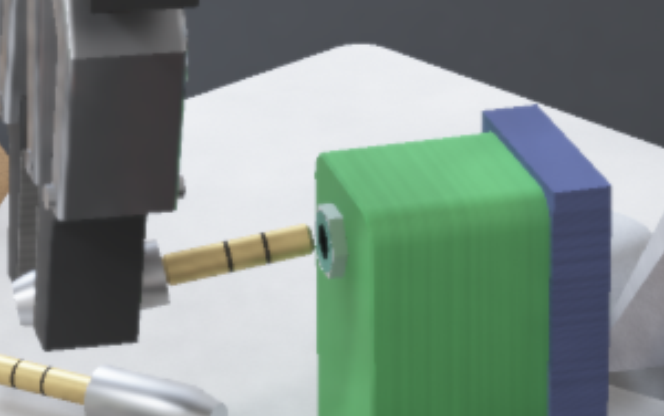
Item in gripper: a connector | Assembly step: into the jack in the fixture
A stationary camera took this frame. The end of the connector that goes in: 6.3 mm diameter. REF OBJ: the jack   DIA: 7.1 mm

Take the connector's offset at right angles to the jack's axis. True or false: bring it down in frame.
True
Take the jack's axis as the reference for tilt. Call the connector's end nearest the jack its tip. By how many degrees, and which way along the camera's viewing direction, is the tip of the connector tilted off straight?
8° toward the camera
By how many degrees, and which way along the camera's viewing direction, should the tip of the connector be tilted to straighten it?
8° away from the camera
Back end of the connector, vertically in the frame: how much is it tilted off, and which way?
5°, down
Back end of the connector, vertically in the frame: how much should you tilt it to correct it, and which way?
5°, up
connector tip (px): [312, 237]
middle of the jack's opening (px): [323, 241]
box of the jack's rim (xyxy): [318, 223, 328, 259]
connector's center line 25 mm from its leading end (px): [187, 265]
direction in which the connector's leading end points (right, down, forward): [0.97, -0.21, 0.13]
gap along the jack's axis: 2 mm
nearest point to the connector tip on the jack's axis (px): [312, 243]
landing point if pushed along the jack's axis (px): [323, 236]
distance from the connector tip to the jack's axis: 1 mm
